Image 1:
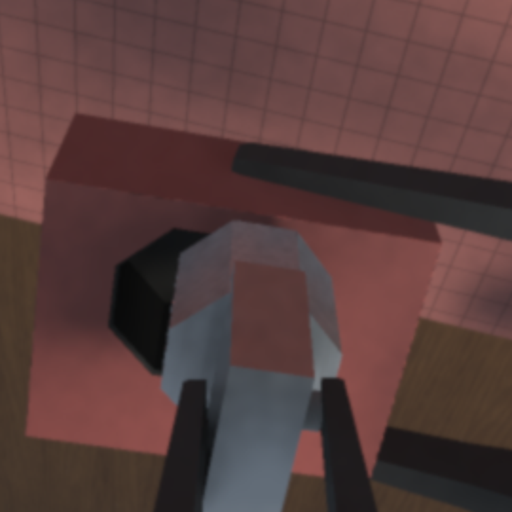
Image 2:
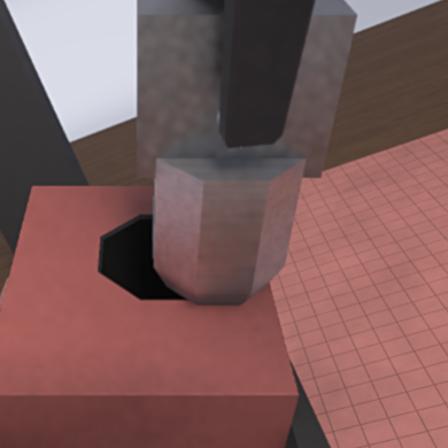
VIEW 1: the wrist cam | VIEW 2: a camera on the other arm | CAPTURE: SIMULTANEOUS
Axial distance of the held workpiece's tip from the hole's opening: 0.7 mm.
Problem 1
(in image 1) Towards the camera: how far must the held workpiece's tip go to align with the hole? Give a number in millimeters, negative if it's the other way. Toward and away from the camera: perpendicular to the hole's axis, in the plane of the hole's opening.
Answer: -6.4
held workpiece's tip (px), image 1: (251, 275)
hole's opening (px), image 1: (197, 309)
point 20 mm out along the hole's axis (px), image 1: (189, 393)
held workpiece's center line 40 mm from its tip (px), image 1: (249, 464)
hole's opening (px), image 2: (169, 253)
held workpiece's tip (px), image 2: (214, 273)
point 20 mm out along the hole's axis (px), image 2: (173, 147)
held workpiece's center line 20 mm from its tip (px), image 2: (225, 164)
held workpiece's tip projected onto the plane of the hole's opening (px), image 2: (213, 277)
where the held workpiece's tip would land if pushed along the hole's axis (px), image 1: (251, 273)
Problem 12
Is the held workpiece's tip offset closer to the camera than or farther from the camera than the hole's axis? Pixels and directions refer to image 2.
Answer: closer
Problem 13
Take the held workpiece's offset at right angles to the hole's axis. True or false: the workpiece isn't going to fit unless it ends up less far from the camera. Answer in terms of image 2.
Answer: False
